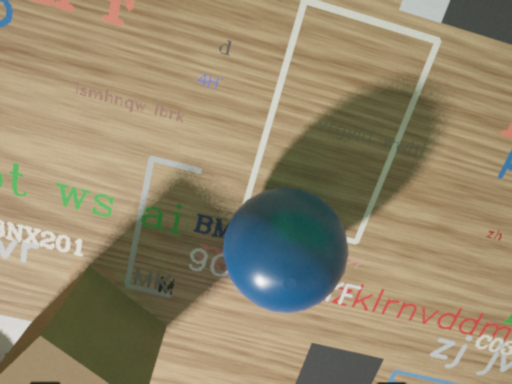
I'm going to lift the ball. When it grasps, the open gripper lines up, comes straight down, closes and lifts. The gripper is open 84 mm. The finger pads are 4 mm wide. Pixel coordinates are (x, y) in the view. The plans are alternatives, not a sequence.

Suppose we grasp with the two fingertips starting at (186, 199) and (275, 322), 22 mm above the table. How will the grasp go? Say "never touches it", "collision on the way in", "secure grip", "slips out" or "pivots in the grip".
slips out

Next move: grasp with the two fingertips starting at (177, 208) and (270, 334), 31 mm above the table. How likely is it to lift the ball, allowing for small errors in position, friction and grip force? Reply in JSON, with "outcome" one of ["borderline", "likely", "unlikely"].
{"outcome": "unlikely"}

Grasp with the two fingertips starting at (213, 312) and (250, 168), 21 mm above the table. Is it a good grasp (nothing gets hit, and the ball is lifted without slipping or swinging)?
No.

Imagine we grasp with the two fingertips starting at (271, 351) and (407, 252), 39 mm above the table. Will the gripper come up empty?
Yes.

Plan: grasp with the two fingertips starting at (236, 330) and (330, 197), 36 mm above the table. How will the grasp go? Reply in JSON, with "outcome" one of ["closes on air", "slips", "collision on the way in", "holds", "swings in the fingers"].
{"outcome": "holds"}
